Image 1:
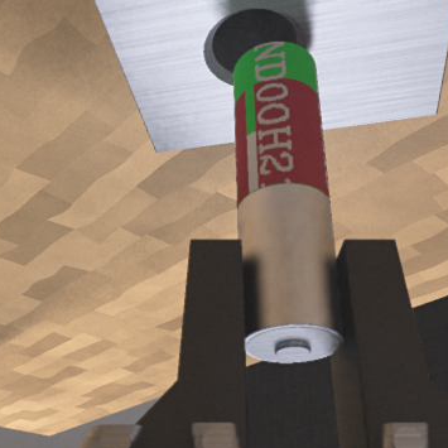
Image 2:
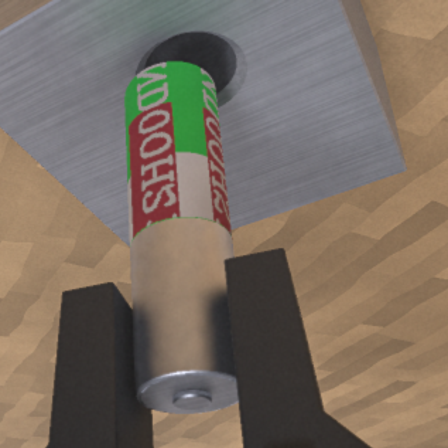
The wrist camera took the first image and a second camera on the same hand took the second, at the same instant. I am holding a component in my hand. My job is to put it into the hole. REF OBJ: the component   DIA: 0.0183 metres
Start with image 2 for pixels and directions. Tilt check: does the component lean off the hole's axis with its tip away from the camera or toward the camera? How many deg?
0°
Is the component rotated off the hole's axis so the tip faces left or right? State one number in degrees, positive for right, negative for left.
0
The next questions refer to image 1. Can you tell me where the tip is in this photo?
[274, 73]
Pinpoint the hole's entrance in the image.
[254, 50]
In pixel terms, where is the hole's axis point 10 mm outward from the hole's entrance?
[256, 84]
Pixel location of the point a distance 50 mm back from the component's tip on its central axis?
[287, 271]
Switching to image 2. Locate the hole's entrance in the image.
[190, 76]
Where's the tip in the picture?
[169, 95]
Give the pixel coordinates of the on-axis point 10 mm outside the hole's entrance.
[194, 113]
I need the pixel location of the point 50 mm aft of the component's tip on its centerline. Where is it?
[185, 314]
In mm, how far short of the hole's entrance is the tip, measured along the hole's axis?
5.1 mm
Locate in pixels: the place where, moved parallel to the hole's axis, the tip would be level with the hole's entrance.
[168, 76]
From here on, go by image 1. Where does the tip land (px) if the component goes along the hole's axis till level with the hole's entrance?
[273, 56]
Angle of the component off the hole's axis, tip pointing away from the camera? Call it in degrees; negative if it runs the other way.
0
